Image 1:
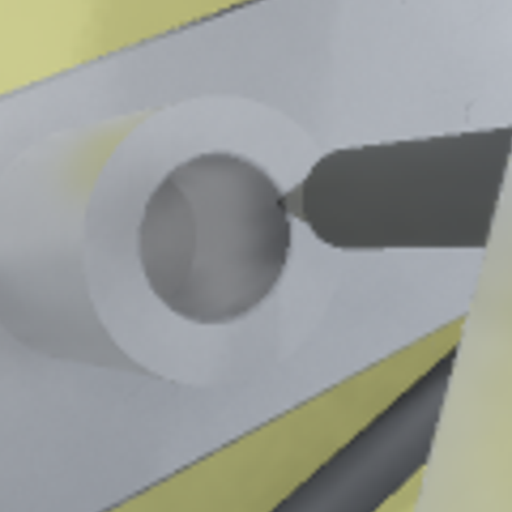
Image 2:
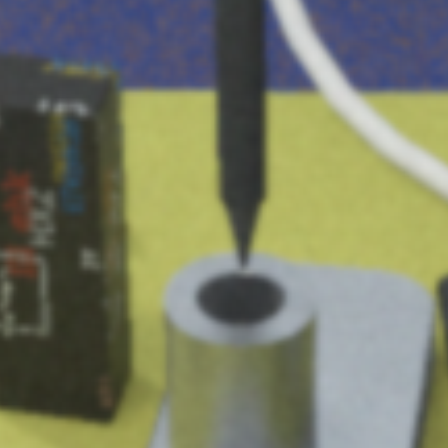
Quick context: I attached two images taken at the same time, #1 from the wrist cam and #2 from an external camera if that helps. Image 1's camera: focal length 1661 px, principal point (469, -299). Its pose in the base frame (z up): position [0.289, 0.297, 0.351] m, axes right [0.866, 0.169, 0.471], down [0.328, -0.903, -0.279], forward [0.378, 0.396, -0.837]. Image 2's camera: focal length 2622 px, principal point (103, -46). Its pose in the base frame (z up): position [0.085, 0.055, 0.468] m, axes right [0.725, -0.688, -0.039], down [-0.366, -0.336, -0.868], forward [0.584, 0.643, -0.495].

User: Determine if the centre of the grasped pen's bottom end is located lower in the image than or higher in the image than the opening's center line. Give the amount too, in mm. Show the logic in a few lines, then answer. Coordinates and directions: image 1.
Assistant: Leading end at (281, 202), opening at (218, 236)
Gap along the axis ≈ 1.1 mm
Pushed straight in, it lands at (276, 203)
Its miss has a component of 30.6 px toward the top of the picture
Scale that way ≈ 10.74 px/mm
Offset = 30.6 / 10.74 = 2.8 mm
Answer: higher, 2.8 mm

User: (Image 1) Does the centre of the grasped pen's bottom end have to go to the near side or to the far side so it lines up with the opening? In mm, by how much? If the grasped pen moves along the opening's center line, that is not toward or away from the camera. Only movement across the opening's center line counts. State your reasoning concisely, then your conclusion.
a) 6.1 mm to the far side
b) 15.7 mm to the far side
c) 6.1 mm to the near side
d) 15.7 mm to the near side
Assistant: Image 1: leading end at (281, 202), opening at (218, 236)
Image 2: leading end at (243, 269), opening at (240, 297)
Let g be the gap along the axis, d the offset away from image 1's camera, and s the offset downward in image 1
s ≈ -2.9 mm
In image 1 it looks 6.0 mm out along the axis: 0.34 g + 0.94 d + 0.02 s = 6.0
In image 2 it looks 4.9 mm out along the axis: 0.8 g + 0.52 d - 0.31 s = 4.9
Solving: g = 1.1 mm, d = 6.1 mm
Answer: c

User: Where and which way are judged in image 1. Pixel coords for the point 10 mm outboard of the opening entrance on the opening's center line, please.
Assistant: (256, 235)

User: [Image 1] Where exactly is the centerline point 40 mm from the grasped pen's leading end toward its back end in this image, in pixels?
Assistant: (474, 189)

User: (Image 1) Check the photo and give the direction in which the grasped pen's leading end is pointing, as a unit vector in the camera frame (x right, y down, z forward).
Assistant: [-0.47, 0.28, 0.84]

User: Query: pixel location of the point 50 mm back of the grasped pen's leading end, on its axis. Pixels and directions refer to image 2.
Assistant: (240, 24)

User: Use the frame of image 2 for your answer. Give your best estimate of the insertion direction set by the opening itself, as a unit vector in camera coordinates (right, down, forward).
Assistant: [0.04, 0.87, 0.50]

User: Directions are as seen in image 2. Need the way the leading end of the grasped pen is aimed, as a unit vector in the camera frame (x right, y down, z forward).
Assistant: [0.04, 0.87, 0.50]

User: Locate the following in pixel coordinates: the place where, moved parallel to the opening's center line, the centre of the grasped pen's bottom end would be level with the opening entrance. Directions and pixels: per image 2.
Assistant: (243, 274)
